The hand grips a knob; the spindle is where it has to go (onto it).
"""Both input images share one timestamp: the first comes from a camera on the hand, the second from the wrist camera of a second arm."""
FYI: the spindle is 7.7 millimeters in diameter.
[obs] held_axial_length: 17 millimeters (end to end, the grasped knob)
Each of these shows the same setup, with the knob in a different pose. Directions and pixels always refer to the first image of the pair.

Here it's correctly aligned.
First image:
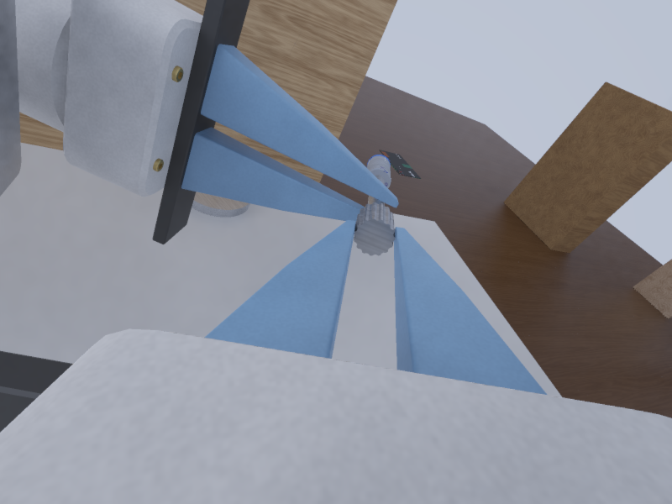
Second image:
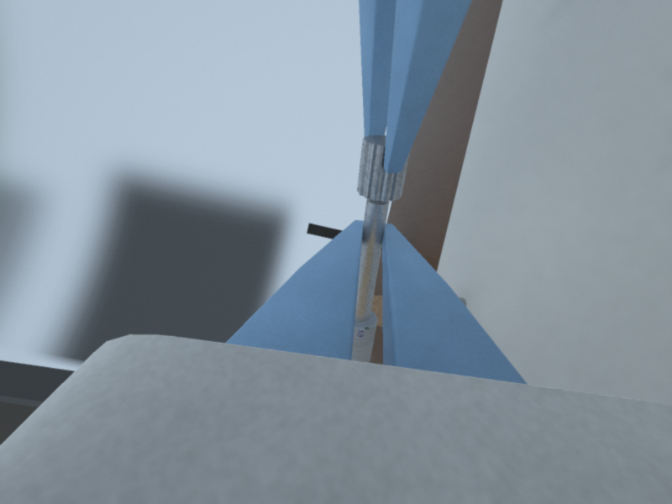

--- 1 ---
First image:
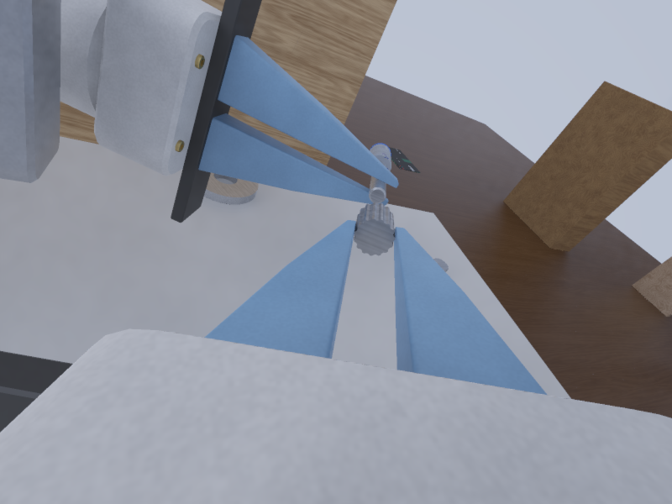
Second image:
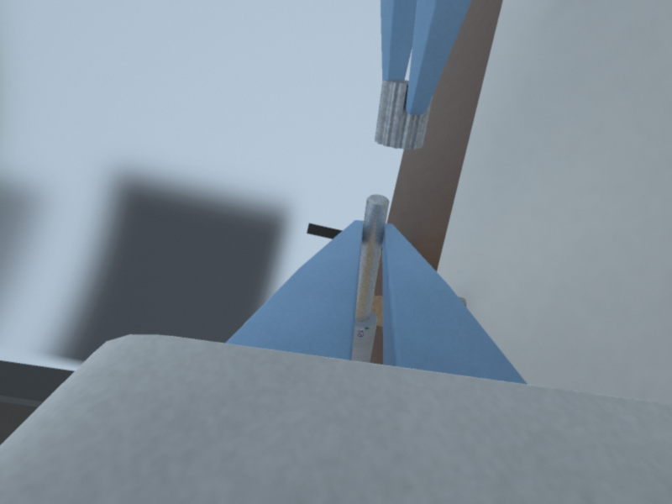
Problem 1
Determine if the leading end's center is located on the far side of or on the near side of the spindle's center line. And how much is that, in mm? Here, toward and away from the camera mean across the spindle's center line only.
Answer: 4 mm to the far side

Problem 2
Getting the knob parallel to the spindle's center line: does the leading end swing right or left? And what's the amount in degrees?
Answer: 0 deg

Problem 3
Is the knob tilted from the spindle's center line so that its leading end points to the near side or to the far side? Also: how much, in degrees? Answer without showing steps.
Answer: 0 deg

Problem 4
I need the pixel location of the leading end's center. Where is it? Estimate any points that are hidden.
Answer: (375, 219)

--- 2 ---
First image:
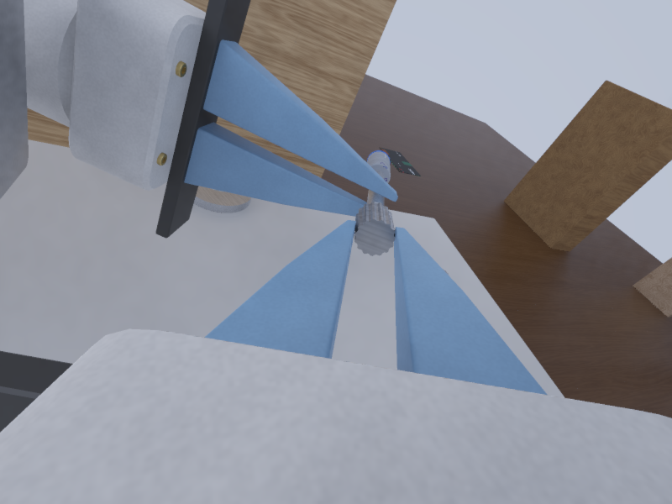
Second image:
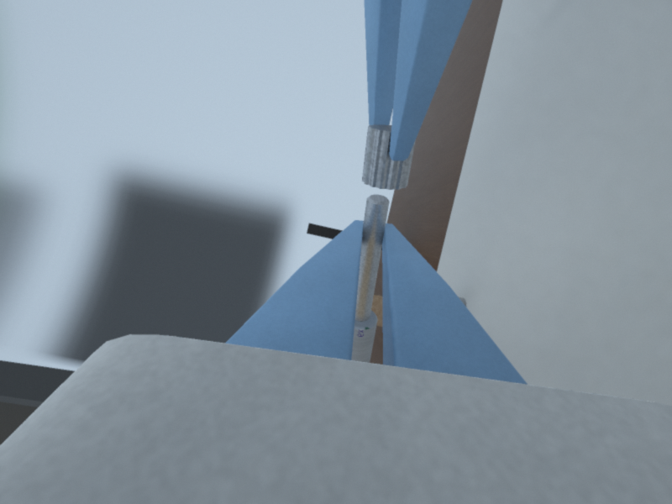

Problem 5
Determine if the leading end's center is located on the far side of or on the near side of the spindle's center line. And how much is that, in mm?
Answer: 1 mm to the far side

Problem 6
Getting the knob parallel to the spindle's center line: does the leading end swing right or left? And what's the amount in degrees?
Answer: 3 deg right

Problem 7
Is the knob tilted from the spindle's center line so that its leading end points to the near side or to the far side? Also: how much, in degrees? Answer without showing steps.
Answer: 1 deg to the near side

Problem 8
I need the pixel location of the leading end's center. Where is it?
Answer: (373, 219)

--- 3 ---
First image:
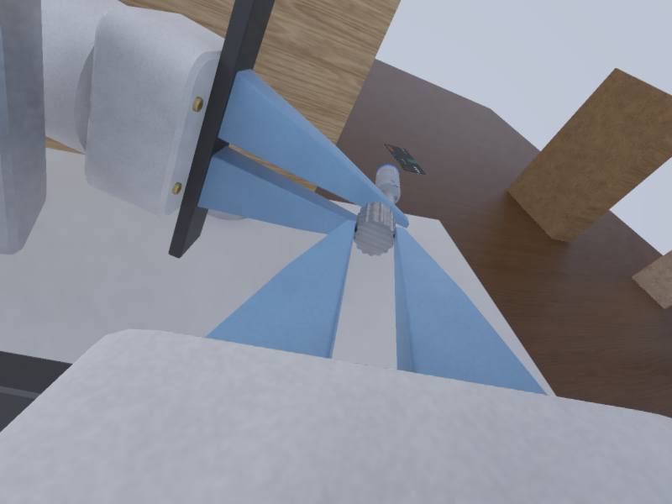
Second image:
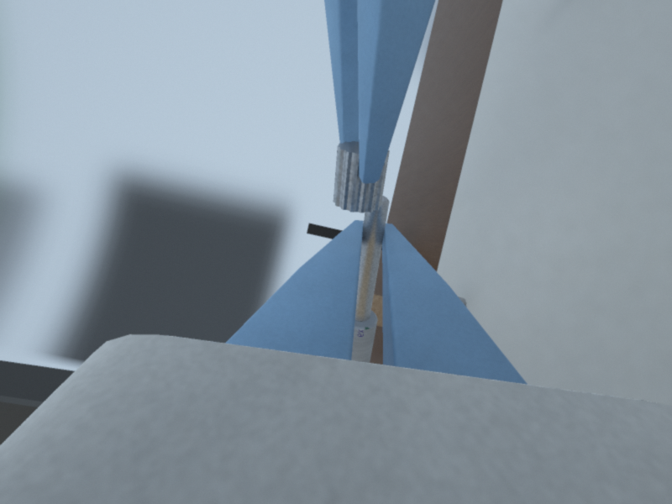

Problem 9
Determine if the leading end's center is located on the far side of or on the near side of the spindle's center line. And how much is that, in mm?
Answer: 10 mm to the near side

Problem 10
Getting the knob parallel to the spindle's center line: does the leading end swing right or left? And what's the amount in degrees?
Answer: 0 deg

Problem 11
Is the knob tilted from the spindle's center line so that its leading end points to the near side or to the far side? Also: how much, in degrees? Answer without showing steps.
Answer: 0 deg

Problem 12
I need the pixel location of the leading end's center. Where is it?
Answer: (375, 218)

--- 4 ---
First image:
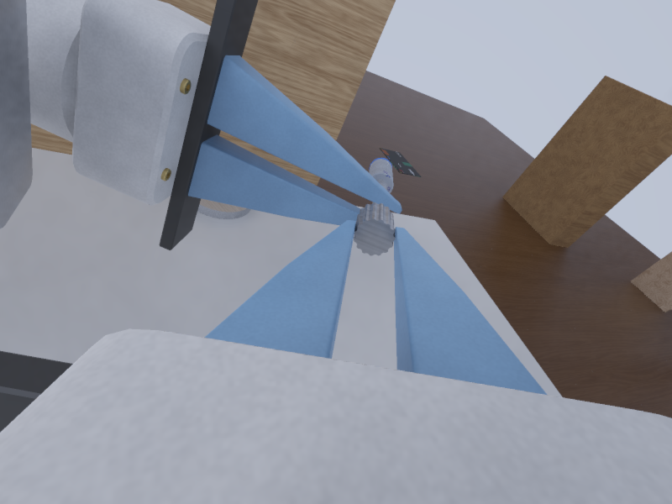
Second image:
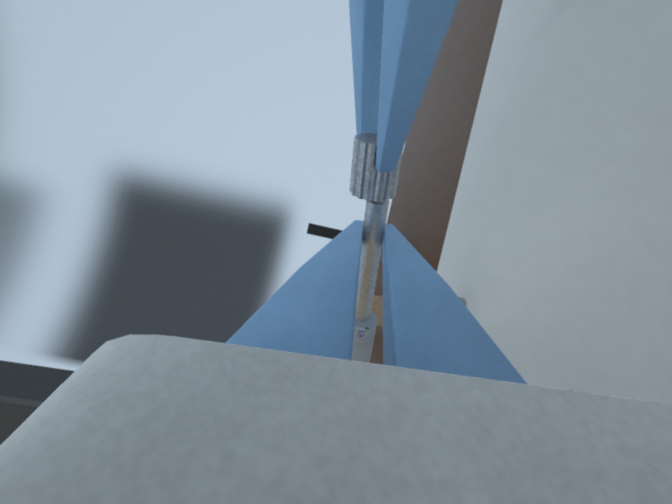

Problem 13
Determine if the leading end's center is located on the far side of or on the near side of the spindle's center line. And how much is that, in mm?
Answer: 4 mm to the near side

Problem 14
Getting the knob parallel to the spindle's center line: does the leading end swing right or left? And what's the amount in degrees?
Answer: 0 deg

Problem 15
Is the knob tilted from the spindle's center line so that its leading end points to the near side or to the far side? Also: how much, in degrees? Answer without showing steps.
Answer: 1 deg to the far side

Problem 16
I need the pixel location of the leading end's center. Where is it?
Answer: (375, 219)
